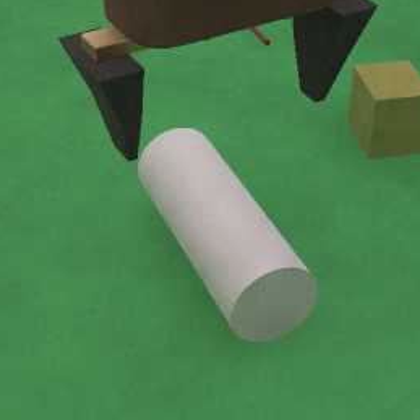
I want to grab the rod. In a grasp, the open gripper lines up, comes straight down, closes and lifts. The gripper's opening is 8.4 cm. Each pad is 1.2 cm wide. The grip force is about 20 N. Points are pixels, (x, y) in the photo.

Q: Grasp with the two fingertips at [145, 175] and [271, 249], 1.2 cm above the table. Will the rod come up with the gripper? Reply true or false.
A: false
